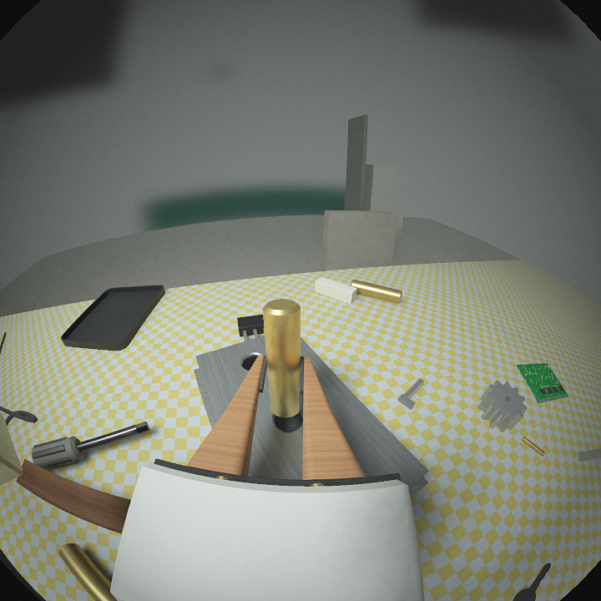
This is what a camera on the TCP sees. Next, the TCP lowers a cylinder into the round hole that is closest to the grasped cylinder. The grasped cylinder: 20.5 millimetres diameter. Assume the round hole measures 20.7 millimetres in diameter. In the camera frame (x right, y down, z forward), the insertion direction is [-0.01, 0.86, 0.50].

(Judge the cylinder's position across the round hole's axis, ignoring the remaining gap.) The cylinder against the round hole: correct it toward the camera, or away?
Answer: toward the camera

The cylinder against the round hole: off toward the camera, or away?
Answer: away

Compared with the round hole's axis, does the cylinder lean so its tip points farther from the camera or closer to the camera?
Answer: Closer

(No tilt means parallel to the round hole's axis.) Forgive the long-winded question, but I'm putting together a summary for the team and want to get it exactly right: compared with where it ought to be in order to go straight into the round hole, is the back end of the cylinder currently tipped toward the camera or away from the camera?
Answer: Away

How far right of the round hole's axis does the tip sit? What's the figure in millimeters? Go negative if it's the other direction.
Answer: -2

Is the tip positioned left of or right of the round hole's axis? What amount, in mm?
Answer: 2 mm left
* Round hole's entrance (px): [288, 418]
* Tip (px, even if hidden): [285, 409]
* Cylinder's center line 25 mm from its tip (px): [284, 382]
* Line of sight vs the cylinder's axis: 44°
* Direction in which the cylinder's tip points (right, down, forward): [0.00, 0.94, 0.35]
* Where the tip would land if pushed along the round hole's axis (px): [286, 412]
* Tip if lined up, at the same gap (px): [288, 414]
